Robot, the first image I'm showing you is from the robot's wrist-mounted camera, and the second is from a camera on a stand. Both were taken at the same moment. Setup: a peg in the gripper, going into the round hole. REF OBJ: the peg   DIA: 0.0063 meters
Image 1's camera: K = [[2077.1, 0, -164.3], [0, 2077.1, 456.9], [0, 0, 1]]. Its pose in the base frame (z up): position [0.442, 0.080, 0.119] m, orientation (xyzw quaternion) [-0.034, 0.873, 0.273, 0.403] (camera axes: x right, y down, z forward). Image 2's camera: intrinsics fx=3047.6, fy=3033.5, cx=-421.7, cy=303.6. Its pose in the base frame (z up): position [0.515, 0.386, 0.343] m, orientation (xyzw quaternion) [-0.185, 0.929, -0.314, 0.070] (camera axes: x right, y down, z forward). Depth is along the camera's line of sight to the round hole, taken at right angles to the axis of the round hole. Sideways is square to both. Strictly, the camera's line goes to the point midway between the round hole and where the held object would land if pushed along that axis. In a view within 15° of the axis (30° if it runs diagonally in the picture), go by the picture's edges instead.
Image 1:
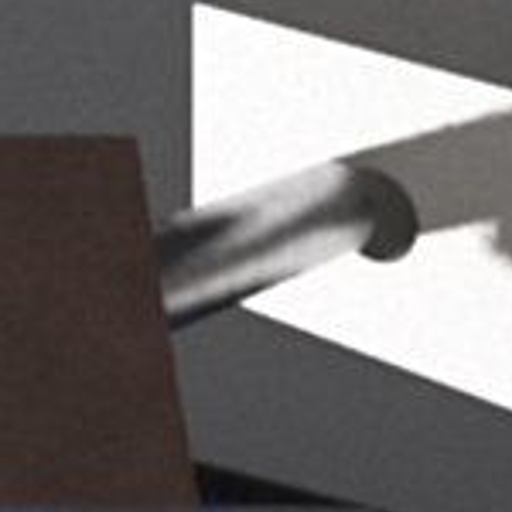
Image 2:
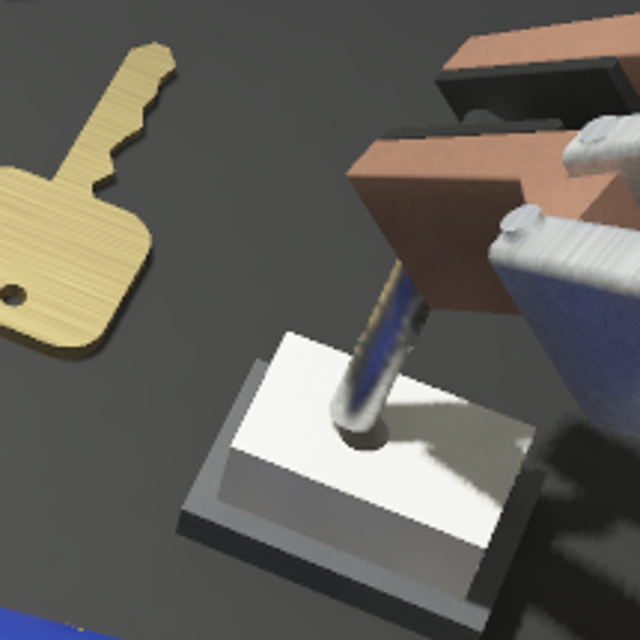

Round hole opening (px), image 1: (373, 216)
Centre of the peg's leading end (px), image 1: (329, 210)
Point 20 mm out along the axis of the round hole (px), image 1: (172, 350)
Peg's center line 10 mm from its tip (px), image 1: (244, 244)
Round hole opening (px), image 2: (363, 431)
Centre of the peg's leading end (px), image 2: (351, 414)
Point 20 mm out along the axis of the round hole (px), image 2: (394, 339)
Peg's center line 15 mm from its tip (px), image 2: (391, 332)
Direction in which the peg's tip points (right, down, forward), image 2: [-0.16, 0.72, 0.68]
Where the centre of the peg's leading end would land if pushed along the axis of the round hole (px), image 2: (349, 422)
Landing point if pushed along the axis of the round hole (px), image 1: (346, 199)
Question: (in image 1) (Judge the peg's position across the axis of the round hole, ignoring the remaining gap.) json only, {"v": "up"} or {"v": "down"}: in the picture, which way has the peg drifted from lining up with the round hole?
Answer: {"v": "up"}
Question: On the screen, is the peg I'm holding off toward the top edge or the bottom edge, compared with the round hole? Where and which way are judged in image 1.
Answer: top
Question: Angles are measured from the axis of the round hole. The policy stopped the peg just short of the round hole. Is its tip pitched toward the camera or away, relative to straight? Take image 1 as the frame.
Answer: Its tip is pitched away from the camera.
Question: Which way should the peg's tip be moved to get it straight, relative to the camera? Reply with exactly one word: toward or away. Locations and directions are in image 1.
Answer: toward
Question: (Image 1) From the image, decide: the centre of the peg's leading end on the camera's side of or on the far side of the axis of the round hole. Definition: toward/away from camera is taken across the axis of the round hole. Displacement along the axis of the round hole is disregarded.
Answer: Far side
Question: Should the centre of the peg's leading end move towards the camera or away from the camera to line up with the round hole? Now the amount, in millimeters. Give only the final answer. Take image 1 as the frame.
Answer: 1 mm towards
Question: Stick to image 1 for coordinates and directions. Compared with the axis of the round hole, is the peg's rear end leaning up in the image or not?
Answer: Yes
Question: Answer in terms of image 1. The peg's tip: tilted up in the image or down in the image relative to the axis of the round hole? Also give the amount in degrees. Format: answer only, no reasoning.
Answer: 6° down
